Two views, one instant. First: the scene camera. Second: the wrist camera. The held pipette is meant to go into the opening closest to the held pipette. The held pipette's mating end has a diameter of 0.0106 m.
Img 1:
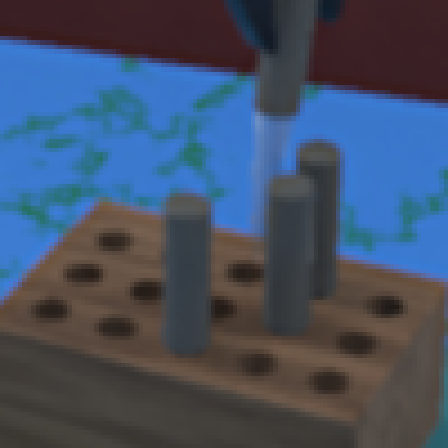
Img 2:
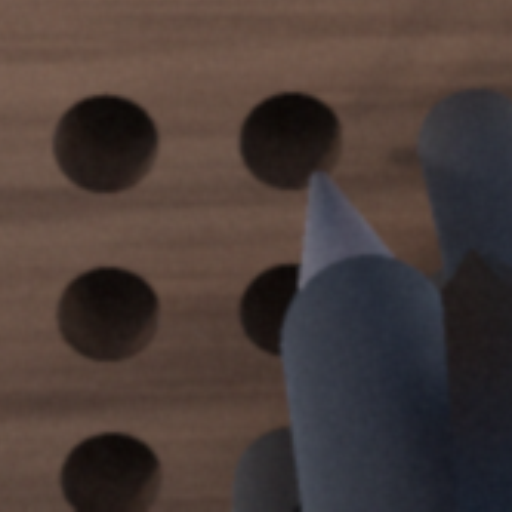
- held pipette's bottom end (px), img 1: [253, 259]
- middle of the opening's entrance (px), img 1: [246, 272]
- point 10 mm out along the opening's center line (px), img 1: [246, 241]
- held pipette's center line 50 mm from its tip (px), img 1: [279, 89]
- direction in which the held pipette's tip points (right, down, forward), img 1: [-0.11, 0.93, 0.34]
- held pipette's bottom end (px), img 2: [320, 181]
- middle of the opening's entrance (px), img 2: [291, 141]
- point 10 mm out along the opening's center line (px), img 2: [291, 181]
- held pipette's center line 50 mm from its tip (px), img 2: [375, 370]
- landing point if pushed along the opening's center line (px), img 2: [318, 157]
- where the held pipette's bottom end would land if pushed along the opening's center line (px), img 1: [253, 278]
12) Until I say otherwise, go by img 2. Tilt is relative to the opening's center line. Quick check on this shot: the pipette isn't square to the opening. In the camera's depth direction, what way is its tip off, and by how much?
Away from the camera, 10°
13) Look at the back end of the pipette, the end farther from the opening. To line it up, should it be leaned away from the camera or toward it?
Away
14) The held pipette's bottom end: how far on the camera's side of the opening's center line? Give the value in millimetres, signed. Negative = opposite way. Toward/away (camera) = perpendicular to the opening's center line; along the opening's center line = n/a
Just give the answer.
-2.0
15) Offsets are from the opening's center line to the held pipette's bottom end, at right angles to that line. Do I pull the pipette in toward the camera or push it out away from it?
Pull it in toward the camera, 2.0 mm.
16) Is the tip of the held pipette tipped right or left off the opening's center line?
left
